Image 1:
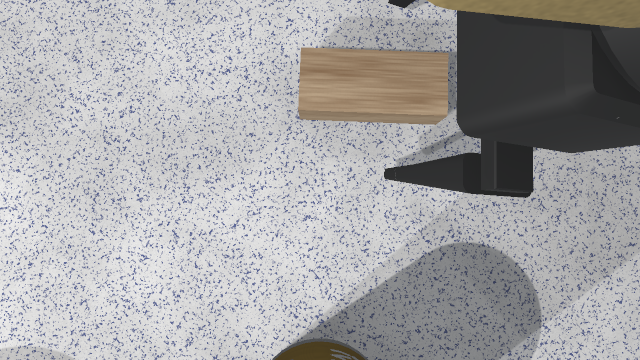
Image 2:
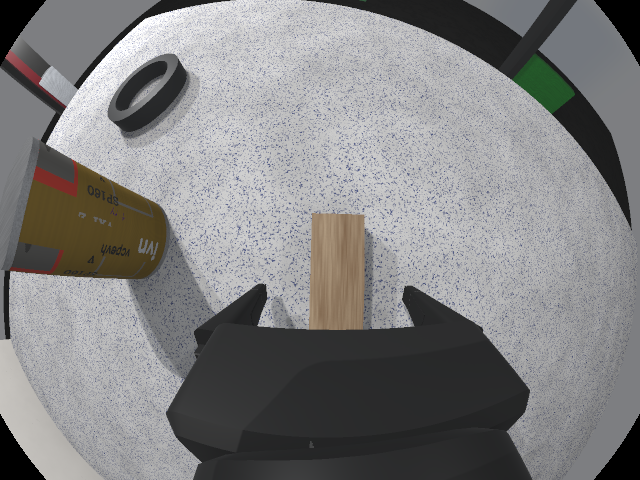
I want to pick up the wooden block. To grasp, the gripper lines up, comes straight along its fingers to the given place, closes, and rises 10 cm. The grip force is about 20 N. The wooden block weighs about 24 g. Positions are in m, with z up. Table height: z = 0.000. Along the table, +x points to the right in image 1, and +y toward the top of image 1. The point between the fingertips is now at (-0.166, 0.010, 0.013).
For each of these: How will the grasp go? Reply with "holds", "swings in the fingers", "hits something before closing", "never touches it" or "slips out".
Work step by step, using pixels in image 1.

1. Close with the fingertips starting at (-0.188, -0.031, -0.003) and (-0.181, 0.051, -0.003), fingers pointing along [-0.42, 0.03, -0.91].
Open fingertips: (347, 173) and (359, 22)
Their height above the table: -0.003 m
Way in: a finger hits the table at (371, 20).
Answer: hits something before closing
